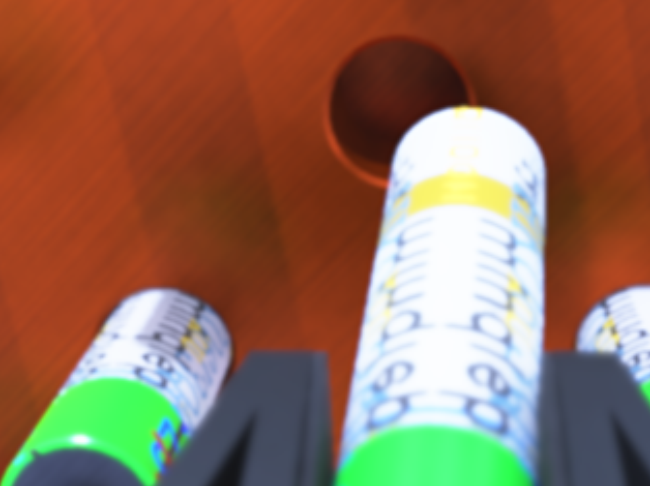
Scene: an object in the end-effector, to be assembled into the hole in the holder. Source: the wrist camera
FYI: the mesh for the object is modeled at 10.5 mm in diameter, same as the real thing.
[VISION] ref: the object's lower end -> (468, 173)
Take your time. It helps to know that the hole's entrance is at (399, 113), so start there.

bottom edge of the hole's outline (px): (400, 183)
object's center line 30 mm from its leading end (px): (440, 459)
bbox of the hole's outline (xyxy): [328, 41, 470, 182]
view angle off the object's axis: 30 degrees
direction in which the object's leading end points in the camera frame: [0.07, -0.61, 0.79]
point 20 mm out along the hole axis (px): (392, 172)
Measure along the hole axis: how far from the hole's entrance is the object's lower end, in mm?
Can't tell exactly when looking along the axis: about 4 to 16 mm. A look from the side would help.
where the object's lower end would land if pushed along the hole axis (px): (464, 137)
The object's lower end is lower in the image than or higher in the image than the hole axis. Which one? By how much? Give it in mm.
lower, 1.9 mm
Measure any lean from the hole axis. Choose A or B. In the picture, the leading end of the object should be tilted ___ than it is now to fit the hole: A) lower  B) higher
A
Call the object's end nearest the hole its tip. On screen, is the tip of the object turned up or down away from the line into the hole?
up
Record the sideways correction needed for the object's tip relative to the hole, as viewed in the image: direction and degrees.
Left, 4°
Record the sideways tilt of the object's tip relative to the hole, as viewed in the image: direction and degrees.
Right, 4°
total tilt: 17 degrees
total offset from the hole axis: 5.5 mm
